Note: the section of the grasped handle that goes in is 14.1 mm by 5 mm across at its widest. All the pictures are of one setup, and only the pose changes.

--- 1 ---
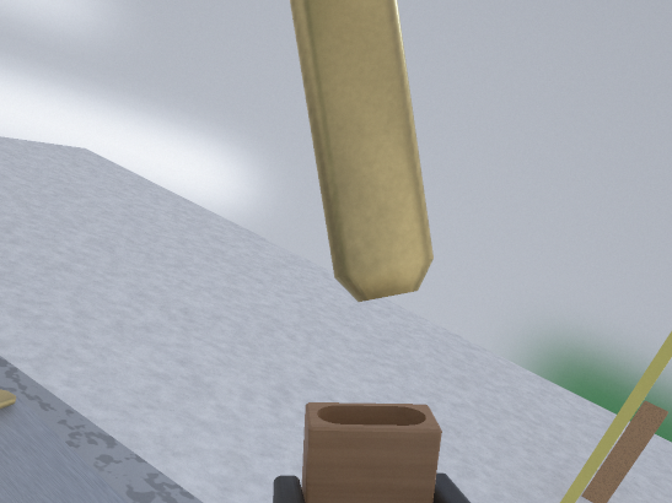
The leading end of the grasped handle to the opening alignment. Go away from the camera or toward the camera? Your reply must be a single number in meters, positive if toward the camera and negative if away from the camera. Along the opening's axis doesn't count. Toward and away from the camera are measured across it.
-0.001
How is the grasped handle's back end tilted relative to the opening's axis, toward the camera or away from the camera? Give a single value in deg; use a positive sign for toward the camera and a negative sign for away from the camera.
-13.5

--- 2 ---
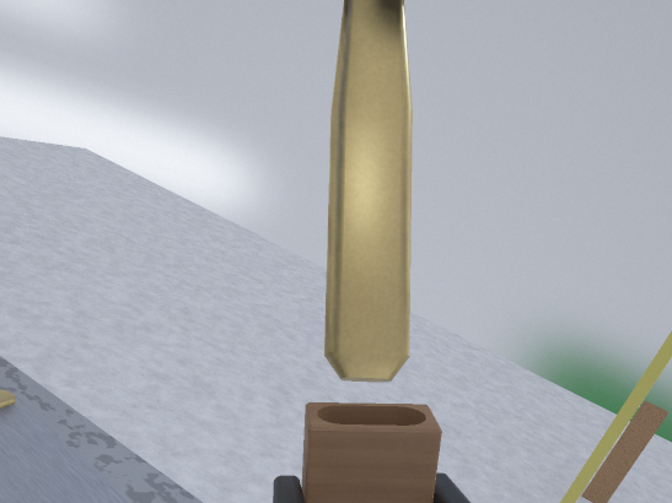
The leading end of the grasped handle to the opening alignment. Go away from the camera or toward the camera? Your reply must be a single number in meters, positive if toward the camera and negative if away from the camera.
0.009
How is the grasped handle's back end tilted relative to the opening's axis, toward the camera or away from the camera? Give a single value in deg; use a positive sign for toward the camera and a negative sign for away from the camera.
-31.7

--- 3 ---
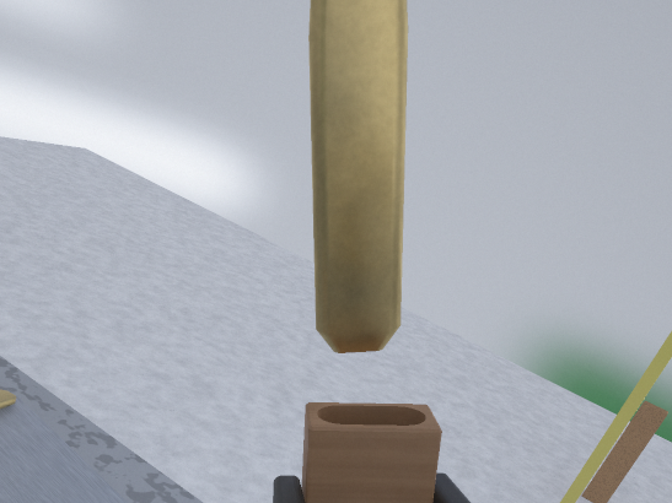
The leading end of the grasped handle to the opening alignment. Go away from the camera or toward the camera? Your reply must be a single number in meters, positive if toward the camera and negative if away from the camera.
0.014
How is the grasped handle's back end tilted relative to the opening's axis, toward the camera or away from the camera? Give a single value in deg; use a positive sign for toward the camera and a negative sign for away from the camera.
1.2

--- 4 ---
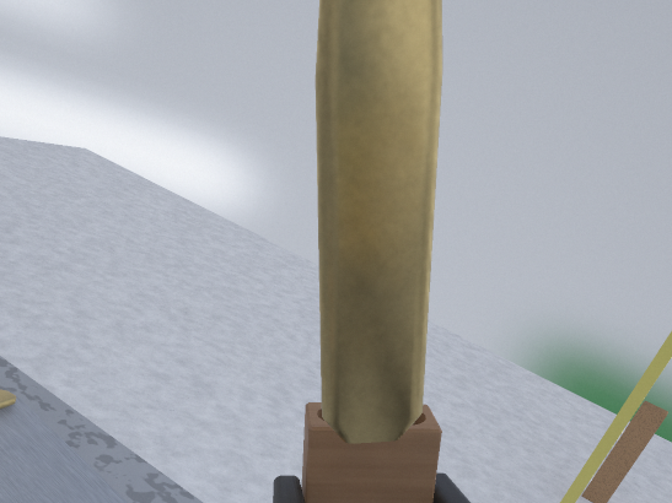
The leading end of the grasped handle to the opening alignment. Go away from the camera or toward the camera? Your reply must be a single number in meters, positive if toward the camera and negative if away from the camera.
-0.010
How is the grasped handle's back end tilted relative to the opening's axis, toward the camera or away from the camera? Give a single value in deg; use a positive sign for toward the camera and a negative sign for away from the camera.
6.8

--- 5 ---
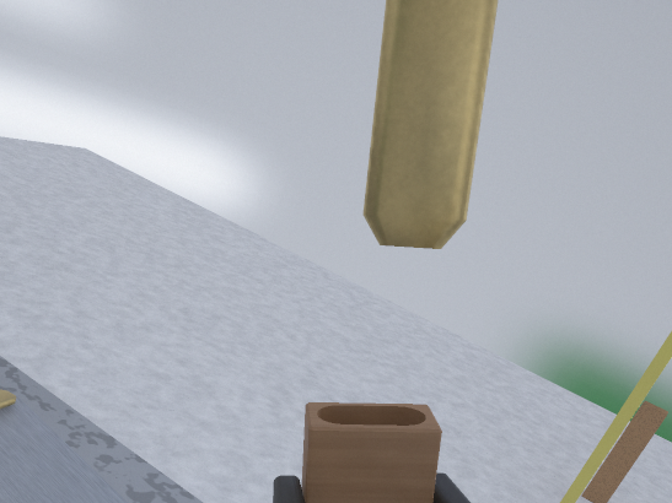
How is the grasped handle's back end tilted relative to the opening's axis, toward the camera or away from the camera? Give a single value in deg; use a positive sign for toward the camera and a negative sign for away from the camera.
-9.2

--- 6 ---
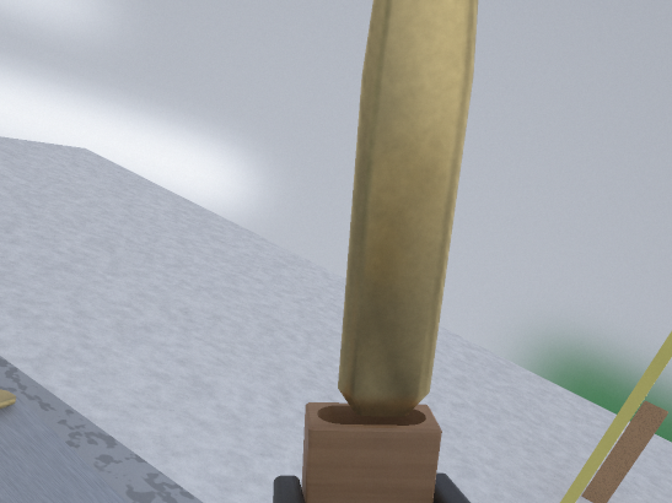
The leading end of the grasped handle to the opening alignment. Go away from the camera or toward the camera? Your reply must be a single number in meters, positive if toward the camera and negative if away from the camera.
0.001
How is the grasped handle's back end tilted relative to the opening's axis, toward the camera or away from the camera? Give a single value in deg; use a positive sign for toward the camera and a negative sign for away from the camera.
2.1

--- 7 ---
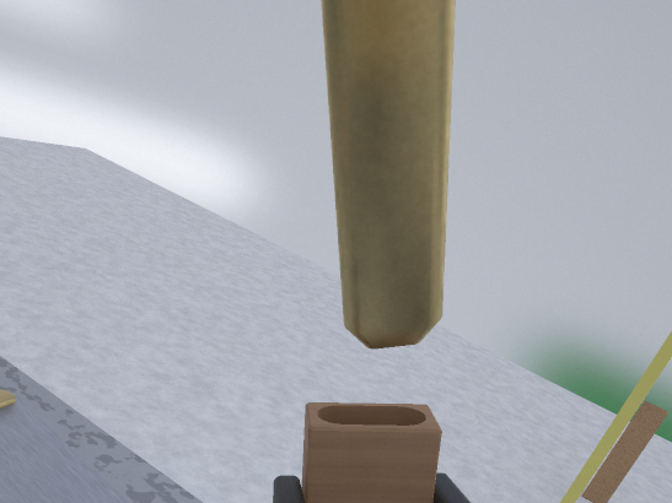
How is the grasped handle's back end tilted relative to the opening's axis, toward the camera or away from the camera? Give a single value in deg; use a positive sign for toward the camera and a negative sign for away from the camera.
21.1

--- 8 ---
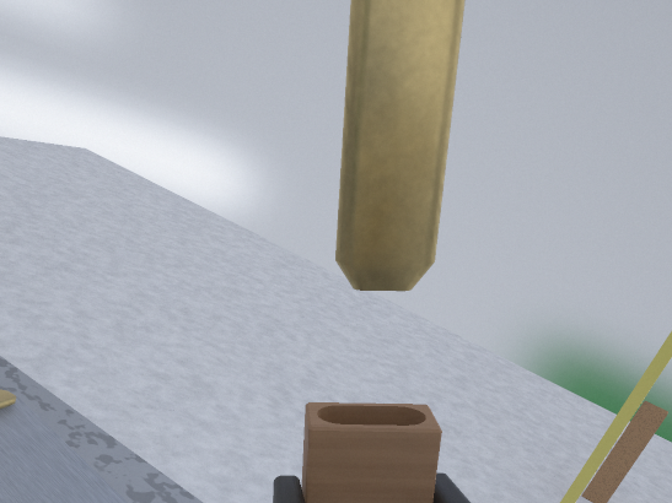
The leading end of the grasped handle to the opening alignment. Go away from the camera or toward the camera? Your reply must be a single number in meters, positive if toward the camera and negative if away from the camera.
0.000
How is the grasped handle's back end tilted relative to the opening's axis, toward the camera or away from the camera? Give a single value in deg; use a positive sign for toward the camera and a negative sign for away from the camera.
0.0
